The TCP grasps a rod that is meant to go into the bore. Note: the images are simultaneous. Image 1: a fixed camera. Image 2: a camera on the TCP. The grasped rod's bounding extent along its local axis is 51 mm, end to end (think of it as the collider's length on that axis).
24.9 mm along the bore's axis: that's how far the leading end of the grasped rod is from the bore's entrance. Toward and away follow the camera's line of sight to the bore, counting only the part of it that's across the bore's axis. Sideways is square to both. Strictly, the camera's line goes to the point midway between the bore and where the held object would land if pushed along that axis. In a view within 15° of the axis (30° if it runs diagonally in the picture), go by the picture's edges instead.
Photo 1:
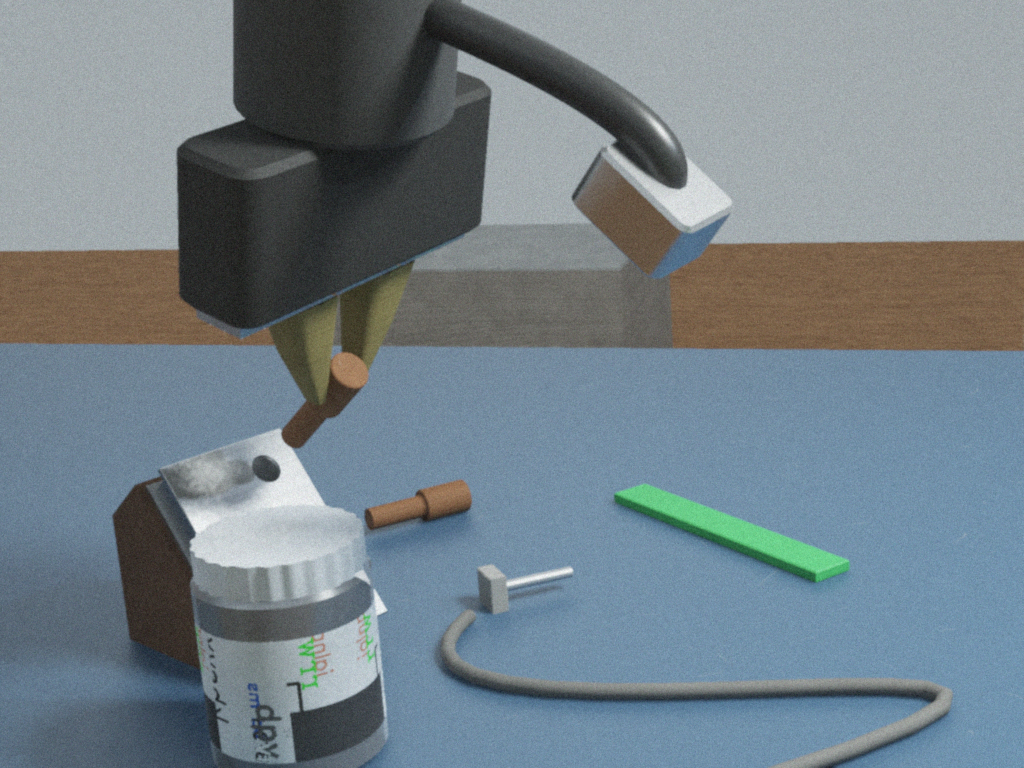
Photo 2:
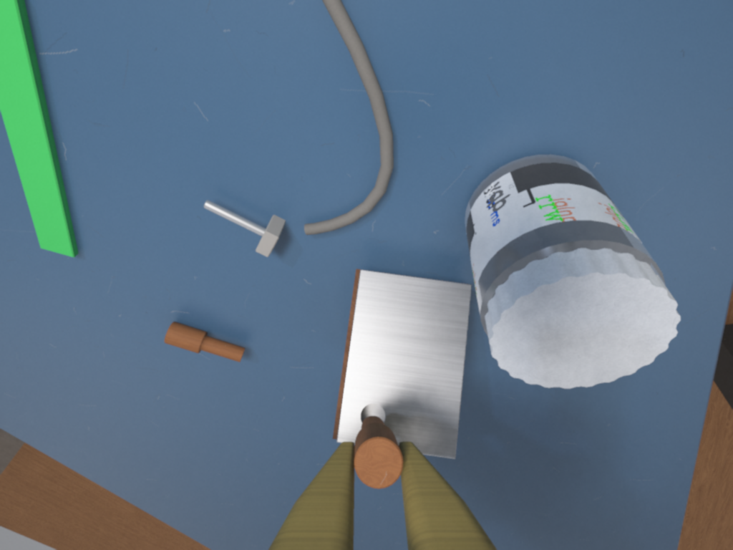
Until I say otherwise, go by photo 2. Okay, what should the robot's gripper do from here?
It's lined up and straight, so guide it straight in.
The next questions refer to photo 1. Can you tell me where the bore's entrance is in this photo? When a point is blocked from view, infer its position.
(266, 468)
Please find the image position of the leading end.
(293, 436)
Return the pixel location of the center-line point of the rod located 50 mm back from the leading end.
(349, 370)
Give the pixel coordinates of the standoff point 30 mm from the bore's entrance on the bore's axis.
(297, 431)
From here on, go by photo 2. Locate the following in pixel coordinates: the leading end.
(373, 427)
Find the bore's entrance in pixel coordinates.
(372, 416)
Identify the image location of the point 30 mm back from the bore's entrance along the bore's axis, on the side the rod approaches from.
(375, 430)
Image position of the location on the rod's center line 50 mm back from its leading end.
(378, 462)
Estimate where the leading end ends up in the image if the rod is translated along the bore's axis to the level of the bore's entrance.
(371, 416)
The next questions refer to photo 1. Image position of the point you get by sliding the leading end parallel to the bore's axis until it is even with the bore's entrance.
(267, 467)
